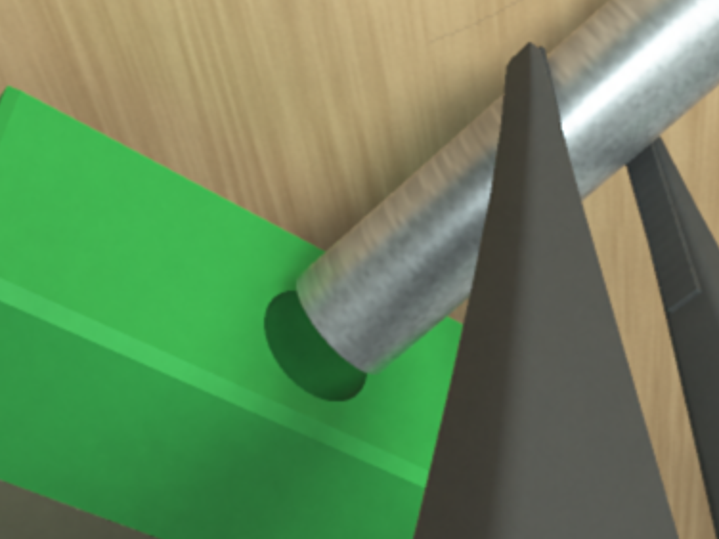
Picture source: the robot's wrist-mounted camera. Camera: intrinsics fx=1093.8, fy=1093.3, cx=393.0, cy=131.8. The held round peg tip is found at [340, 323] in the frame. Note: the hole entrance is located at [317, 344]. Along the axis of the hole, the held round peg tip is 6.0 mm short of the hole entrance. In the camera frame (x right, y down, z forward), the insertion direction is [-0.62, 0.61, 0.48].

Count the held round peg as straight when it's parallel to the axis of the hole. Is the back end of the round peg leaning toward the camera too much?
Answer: No
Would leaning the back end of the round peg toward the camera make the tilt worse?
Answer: No
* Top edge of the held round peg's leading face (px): [300, 275]
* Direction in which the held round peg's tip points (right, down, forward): [-0.73, 0.66, 0.19]
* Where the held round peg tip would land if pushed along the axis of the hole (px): [317, 344]
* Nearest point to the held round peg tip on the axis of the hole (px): [340, 323]
